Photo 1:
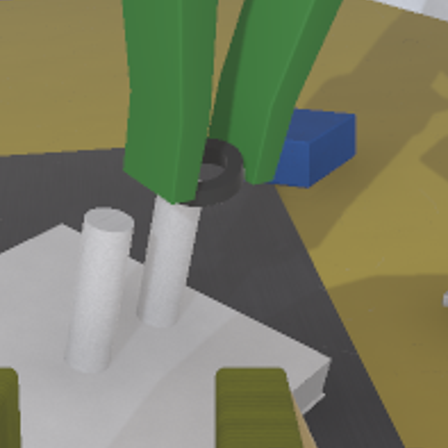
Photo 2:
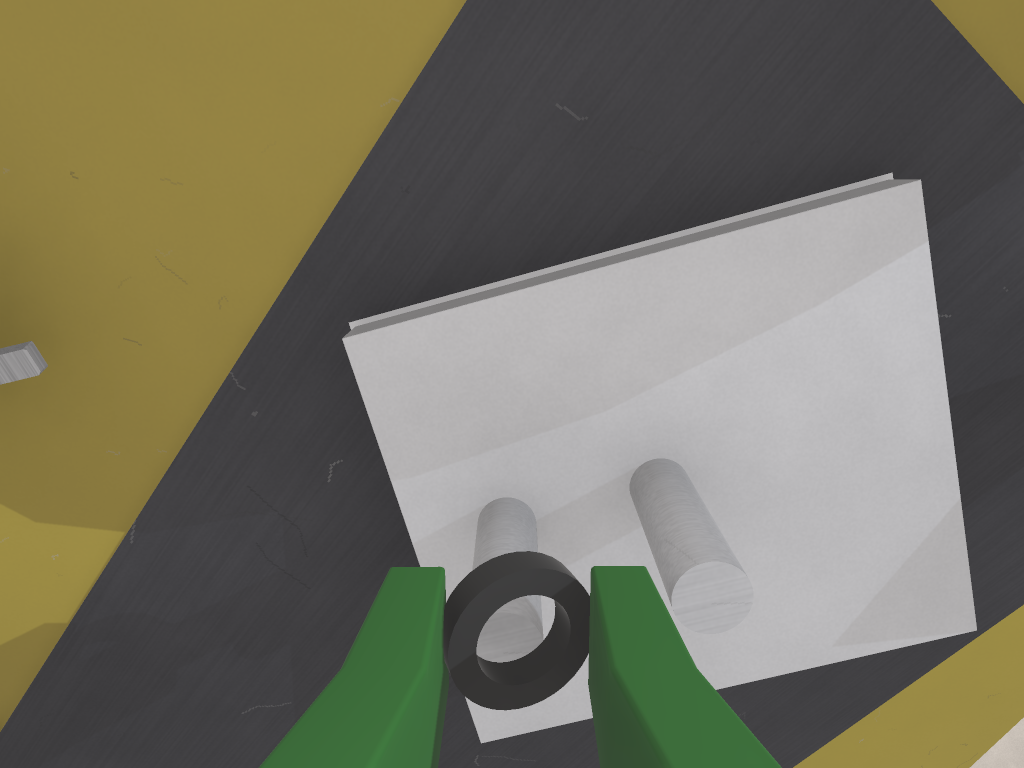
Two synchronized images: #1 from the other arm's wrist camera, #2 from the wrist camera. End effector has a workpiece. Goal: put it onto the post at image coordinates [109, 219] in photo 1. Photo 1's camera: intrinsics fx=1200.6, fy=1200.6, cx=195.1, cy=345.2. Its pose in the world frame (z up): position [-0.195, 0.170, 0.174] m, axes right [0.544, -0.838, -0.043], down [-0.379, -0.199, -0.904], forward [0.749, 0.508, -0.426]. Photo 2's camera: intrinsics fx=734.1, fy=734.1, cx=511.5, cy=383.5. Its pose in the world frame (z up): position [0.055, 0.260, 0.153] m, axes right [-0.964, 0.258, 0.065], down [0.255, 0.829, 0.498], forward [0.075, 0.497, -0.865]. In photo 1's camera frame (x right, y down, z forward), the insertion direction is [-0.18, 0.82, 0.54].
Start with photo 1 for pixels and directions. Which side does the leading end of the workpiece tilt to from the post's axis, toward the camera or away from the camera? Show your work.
If it were straight, the workpiece would be seen about 65° from end-on
It's seen about 51° from end-on
Its tail end leans 65 - 51 = 14° toward the camera, so its leading end points away from the camera
Answer: Away
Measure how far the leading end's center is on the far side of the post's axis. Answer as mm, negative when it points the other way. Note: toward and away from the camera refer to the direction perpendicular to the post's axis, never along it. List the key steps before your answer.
Photo 1: leading end at (202, 180), post at (109, 219)
Photo 2: leading end at (511, 619), post at (712, 598)
Let g be the gap along the axis, d the offset away from photo 1's camera, and s the offset to the right in photo 1
s ≈ 22.9 mm
In photo 1 it looks 15.0 mm out along the axis: 0.88 g + 0.47 d - 0.02 s = 15.0
In photo 2 it looks -29.3 mm across the axis (right is positive): -0.94 d - 0.34 s = -29.3
Solving: g = 5.3 mm, d = 22.9 mm
Answer: 22.9
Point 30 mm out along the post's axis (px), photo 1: (126, 114)
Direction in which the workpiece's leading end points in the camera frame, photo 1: [0.10, 0.68, 0.72]
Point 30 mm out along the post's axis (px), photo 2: (776, 733)
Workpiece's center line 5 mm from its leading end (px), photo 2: (522, 638)
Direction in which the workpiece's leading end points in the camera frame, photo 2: [-0.35, -0.25, 0.90]
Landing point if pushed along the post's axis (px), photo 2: (511, 600)
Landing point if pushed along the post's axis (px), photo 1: (199, 197)
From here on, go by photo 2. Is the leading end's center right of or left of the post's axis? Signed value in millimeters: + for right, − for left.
-31.6
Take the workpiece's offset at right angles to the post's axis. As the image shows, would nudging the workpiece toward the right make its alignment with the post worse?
No
